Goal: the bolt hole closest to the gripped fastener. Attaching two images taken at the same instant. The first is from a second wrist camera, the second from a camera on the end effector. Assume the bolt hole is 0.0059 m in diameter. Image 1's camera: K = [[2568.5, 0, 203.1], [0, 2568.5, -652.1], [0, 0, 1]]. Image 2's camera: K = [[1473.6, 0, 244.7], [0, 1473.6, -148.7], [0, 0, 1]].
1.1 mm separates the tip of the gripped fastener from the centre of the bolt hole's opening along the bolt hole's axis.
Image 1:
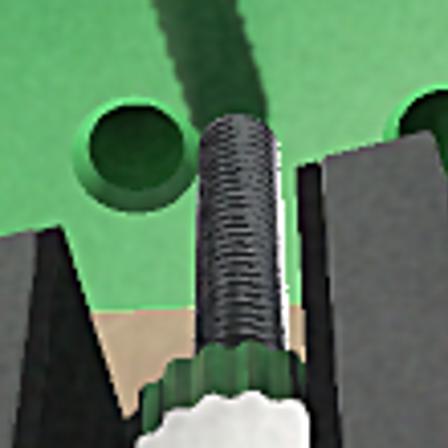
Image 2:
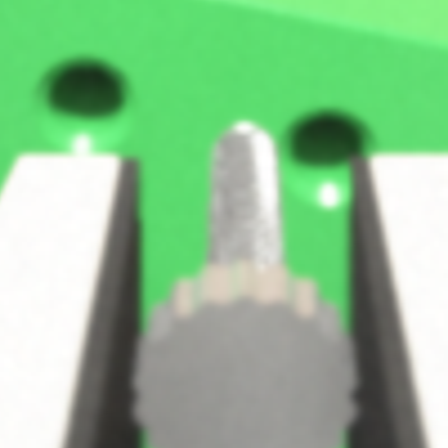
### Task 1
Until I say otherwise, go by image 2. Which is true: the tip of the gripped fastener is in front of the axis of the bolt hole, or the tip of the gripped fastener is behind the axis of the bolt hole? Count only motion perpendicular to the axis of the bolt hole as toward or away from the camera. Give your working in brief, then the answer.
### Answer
Image 2: tip at [245, 154], bolt hole at [327, 156]
Image 1: tip at [238, 148], bolt hole at [135, 155]
Let g be the gap along the axis, d the offset away from image 2's camera, and s the offset to the right in image 2
s ≈ -6.2 mm
In image 2 it looks -0.9 mm out along the axis: 0.4 g + 0.91 d + 0.06 s = -0.9
In image 1 it looks -0.7 mm out along the axis: 0.5 g - 0.8 d + 0.34 s = -0.7
Solving: g = 1.1 mm, d = -1.1 mm
=> in front

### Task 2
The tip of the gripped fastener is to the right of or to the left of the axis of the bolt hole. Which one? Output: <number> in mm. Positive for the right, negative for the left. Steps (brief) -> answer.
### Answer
Tip at [245, 154], bolt hole at [327, 156]
Gap along the axis ≈ 1.1 mm
Pushed straight in, it lands at [245, 148]
Its miss has a component of 81.6 px to the left
Scale that way ≈ 13.22 px/mm
Offset = 81.6 / 13.22 = 6.2 mm
=> -6.2

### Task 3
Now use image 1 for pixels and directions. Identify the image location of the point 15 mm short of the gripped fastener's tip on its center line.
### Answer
[240, 294]

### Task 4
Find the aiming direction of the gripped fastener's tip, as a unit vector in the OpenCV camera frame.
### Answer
[0.01, -0.22, 0.98]

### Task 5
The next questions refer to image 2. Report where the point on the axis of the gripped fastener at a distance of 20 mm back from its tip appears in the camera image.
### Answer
[245, 286]

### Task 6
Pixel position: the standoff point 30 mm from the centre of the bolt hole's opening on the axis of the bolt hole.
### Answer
[356, 375]

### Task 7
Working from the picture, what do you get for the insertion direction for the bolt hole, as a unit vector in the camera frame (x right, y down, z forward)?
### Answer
[0.00, -0.21, 0.98]

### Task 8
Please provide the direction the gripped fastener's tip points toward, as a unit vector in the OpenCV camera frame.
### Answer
[0.00, -0.21, 0.98]

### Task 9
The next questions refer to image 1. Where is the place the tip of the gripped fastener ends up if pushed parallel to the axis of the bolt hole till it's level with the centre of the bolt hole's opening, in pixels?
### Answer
[238, 139]
